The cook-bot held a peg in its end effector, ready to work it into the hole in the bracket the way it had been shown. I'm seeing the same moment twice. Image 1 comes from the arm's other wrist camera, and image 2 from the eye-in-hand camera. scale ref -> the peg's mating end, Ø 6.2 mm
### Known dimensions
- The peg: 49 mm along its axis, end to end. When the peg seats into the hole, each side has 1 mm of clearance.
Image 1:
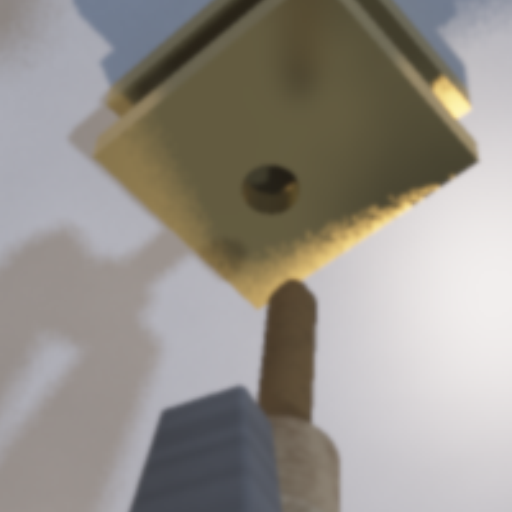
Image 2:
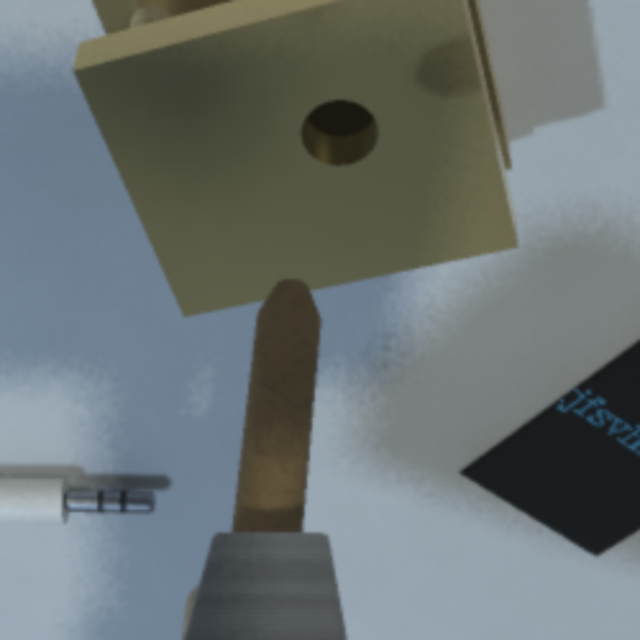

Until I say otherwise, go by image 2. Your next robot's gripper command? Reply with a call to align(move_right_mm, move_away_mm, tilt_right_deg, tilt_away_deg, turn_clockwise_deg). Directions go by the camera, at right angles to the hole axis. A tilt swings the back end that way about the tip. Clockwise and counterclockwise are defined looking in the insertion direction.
align(4.1, -0.1, 2, -7, 0)
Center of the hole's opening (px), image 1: (270, 189)
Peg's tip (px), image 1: (293, 290)
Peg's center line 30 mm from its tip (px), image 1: (282, 429)
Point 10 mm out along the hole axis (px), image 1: (268, 230)
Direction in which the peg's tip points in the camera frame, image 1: [0.09, -0.59, 0.80]
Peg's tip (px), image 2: (291, 290)
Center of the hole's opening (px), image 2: (339, 133)
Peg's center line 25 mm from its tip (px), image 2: (270, 502)
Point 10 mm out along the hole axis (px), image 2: (337, 191)
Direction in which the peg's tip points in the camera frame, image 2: [0.11, -0.85, 0.51]
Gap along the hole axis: 25.6 mm
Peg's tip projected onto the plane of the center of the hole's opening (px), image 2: (301, 133)
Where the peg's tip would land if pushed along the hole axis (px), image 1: (297, 180)
